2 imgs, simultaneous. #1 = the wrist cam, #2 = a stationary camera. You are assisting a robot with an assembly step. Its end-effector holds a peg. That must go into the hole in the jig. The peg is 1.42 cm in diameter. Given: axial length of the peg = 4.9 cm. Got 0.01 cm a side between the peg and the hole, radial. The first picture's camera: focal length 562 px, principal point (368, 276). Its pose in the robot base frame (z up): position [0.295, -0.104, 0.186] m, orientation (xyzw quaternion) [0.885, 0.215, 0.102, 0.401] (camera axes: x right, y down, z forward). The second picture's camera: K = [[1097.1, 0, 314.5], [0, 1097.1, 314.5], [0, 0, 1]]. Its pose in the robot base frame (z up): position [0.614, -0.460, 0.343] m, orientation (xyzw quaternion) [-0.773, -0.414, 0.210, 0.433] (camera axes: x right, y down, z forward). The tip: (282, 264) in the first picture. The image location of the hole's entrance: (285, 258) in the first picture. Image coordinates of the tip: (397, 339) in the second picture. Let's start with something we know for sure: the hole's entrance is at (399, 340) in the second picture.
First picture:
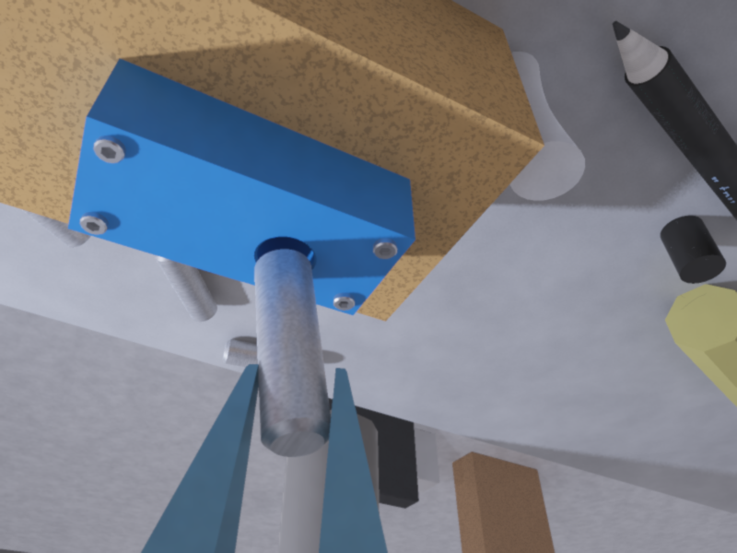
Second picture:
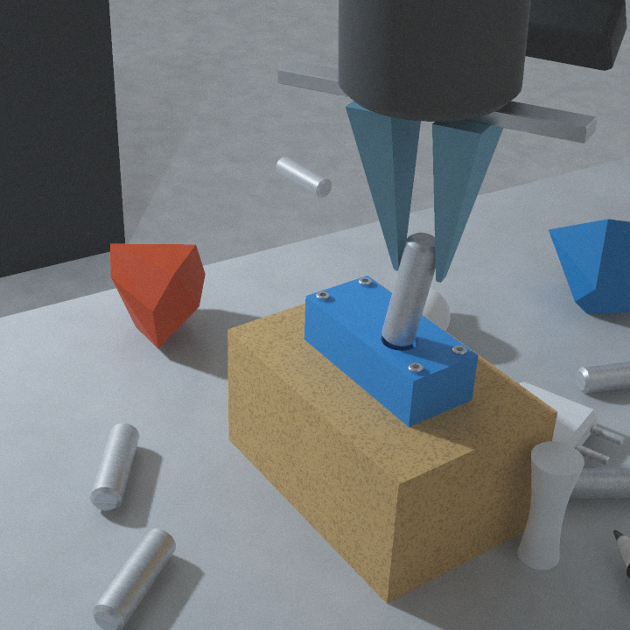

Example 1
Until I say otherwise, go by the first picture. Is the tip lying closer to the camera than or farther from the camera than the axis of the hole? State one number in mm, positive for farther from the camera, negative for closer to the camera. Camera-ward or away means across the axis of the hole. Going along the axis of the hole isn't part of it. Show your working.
The first picture: tip at (282, 264), hole at (285, 258)
The second picture: tip at (397, 339), hole at (399, 340)
Let g be the gap along the axis, d the offset away from the first picture's camera, and s the offset to the right in the first picture
s ≈ -0.5 mm
In the first picture it looks 1.6 mm out along the axis: 0.74 g + 0.68 d = 1.6
In the second picture it looks 0.3 mm out along the axis: 0.83 g - 0.47 d - 0.29 s = 0.3
Solving: g = 0.9 mm, d = 1.3 mm
Answer: +1.3

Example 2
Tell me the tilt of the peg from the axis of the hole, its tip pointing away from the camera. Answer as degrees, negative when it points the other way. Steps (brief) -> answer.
If it were straight, the peg would be seen about 48° from end-on
It's seen about 46° from end-on
Its back end leans 48 - 46 = 2° closer to the camera, so its tip points farther from the camera
Answer: +2

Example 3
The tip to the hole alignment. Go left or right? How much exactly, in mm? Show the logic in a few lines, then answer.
Tip at (282, 264), hole at (285, 258)
Gap along the axis ≈ 1.0 mm
Pushed straight in, it lands at (283, 261)
Its miss has a component of 1.9 px left
Scale that way ≈ 3.98 px/mm
Offset = 1.9 / 3.98 = 0.5 mm
Answer: 0.5 mm right

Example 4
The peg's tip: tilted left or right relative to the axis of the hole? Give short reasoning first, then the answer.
Tip at (282, 264)
30 mm back along its center line: (290, 362)
If it were straight, that would be at (270, 365)
The difference has a component of 20.1 px right
At about 4.62 px/mm, that's 20.1 / 4.62 = 4.4 mm
Its back end leans asin(4.4 / 30) = 8° that way, so its tip points left
Answer: Left

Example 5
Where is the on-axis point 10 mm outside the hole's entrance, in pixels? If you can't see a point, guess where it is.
(281, 288)

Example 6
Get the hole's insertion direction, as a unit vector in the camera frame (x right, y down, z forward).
[-0.01, -0.75, 0.66]

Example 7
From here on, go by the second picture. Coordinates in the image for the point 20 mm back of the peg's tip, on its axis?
(408, 300)

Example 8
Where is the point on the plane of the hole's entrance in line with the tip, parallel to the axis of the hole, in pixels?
(397, 340)

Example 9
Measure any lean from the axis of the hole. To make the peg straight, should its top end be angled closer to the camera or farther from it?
It should be angled farther from the camera.

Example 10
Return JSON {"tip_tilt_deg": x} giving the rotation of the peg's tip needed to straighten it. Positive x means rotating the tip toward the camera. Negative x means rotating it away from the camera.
{"tip_tilt_deg": 2}
